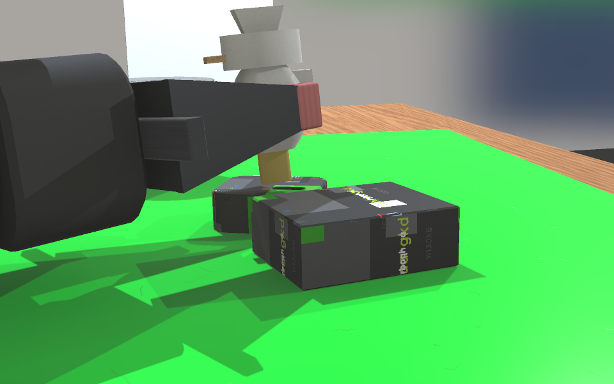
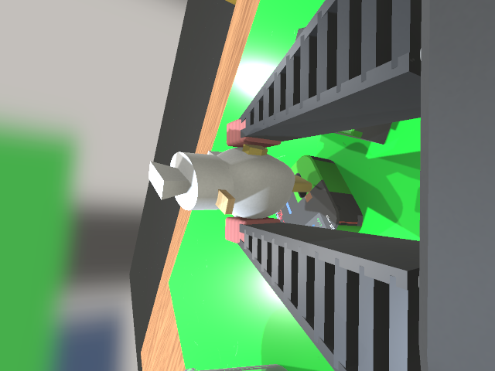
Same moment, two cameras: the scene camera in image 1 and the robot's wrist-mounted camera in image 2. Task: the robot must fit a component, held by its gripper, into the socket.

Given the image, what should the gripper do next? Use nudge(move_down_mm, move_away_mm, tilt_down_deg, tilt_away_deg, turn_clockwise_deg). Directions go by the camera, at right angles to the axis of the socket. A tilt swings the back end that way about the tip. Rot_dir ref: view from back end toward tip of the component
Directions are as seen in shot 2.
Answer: nudge(1.1, 7.0, -5, 3, 31)

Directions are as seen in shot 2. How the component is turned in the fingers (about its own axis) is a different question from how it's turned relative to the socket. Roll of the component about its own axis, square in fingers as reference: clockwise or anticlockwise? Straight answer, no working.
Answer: clockwise

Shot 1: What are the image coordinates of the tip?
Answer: (276, 182)

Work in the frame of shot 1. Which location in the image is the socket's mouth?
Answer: (288, 188)

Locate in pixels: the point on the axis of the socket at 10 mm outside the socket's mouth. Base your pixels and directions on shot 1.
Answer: (287, 165)

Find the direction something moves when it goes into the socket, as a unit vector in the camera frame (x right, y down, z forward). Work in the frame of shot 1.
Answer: [0.02, 0.98, 0.22]

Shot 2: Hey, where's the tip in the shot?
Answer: (303, 183)

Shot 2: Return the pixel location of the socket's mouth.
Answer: (299, 185)

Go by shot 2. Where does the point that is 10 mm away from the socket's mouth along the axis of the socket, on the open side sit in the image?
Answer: (284, 183)

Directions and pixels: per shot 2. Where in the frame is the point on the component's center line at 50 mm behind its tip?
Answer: (212, 180)

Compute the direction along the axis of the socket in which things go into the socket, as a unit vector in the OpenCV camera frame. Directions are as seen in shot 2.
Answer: [0.86, 0.10, 0.50]

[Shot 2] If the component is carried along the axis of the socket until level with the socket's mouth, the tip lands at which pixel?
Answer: (309, 184)

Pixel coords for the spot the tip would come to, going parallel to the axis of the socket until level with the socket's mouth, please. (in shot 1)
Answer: (276, 190)

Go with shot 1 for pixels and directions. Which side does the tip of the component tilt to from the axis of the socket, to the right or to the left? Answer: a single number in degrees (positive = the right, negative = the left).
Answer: 5
